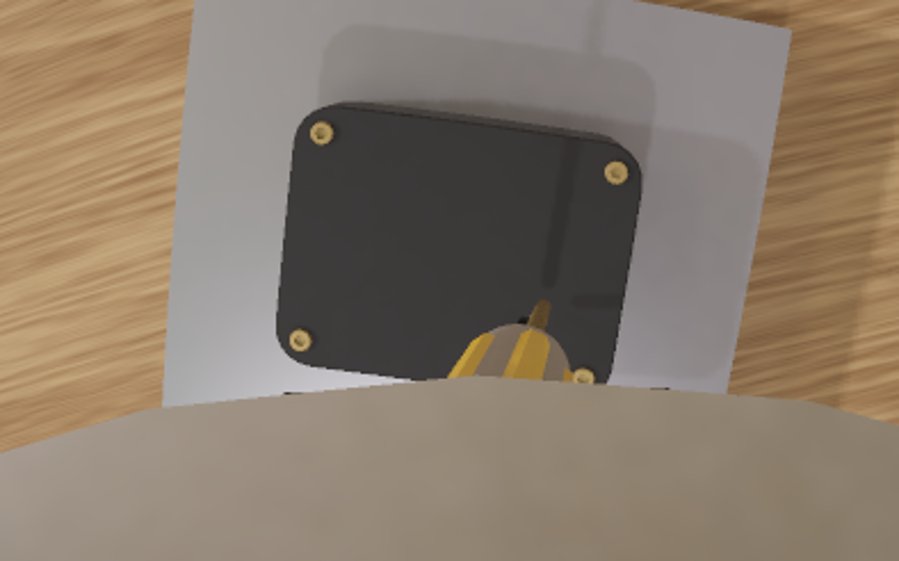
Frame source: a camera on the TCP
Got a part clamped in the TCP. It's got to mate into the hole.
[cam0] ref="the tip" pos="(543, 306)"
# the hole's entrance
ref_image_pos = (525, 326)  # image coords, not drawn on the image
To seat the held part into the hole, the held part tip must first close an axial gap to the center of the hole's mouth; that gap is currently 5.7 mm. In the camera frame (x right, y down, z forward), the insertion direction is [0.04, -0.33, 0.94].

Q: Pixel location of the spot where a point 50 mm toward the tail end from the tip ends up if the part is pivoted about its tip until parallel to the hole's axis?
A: (550, 377)

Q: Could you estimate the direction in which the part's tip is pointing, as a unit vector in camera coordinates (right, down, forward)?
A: [0.11, -0.25, 0.96]

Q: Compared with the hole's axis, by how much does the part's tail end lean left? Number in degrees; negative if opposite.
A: 4.0

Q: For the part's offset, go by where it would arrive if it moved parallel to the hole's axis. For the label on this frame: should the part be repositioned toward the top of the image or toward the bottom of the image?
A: Bottom

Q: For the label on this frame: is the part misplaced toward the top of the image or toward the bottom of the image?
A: Top

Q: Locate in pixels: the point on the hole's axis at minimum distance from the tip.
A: (525, 332)

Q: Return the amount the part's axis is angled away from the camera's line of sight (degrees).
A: 7.8 degrees

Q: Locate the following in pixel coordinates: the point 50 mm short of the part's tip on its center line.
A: (527, 349)

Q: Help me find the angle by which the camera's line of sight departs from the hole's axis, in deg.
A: 13.1 degrees

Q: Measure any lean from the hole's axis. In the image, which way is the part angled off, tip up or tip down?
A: Tip down

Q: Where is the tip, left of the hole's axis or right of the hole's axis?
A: right

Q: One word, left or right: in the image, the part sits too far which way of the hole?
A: right

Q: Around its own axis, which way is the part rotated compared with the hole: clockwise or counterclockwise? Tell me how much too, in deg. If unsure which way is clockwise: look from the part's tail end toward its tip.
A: Hard to tell from this view: somewhere between 23.0 degrees clockwise and 13.0 degrees counterclockwise. A closer look or another angle would help.

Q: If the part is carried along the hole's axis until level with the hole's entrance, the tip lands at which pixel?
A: (542, 300)

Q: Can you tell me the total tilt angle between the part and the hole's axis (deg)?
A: 6.2 degrees
